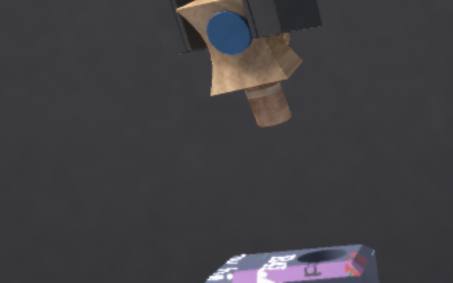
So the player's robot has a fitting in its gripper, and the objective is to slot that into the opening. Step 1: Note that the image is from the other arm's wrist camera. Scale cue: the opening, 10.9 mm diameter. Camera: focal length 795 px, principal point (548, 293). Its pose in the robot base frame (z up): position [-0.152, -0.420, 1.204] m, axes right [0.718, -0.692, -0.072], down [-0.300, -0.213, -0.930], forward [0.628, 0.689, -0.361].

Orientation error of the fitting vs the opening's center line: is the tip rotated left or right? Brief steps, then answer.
Tip at (275, 121)
30 mm back along its center line: (234, 12)
If it were straight, that would be at (255, 8)
The difference has a component of 20.5 px left
At about 3.95 px/mm, that's 20.5 / 3.95 = 5.2 mm
Its tail end leans asin(5.2 / 30) = 10° that way, so its tip points right
Answer: Right
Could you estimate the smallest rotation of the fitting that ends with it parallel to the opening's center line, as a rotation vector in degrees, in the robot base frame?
[-3, 12, 0]
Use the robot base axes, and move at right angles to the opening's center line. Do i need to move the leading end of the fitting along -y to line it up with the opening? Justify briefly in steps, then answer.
Move right ≈ 5.5 mm, along [0.90, -0.43, -0.01]
Move to the far side ≈ -63.5 mm, along [0.43, 0.90, -0.05]
y: 5.5 × -0.43 + -63.5 × 0.9 = -59.5 mm
Answer: Yes
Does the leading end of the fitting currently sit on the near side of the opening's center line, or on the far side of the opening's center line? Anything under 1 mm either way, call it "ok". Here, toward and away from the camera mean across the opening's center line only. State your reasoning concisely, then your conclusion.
Tip at (275, 121), opening at (322, 255)
Gap along the axis ≈ 25.2 mm
Pushed straight in, it lands at (290, 208)
Its miss has a component of 50.1 px to the far side
Scale that way ≈ 0.79 px/mm
Offset = 50.1 / 0.79 = 63.4 mm
Answer: Far side
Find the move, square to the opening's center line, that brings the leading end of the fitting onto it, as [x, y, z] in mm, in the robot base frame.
[-22.2, -59.6, 3.1]
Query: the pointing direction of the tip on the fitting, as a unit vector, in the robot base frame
[0.18, 0.01, -0.98]
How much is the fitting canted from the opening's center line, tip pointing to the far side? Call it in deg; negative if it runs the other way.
8
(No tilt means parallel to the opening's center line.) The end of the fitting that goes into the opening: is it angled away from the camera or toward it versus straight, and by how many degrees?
Away from the camera, 8°
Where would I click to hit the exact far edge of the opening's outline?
(321, 250)
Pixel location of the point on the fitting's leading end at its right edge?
(291, 116)
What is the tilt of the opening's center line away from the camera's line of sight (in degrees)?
76
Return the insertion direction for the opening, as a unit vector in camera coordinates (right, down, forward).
[0.08, 0.95, 0.31]
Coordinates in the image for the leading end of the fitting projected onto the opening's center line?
(302, 141)
